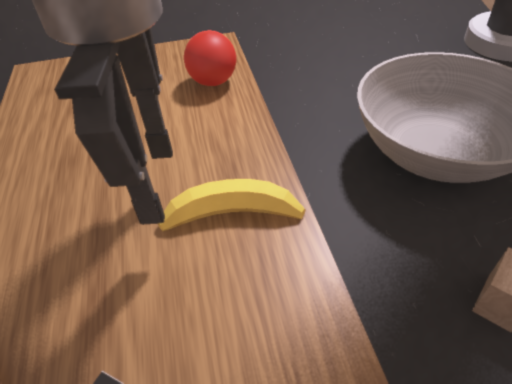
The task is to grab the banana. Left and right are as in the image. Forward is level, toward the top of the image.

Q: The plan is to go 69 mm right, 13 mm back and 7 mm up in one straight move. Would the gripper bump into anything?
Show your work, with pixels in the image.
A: Path of the gripper's tip: [158, 185] to [248, 188]
Height above the table: 32 mm to 39 mm
Nothing is in the way.
Answer: No.
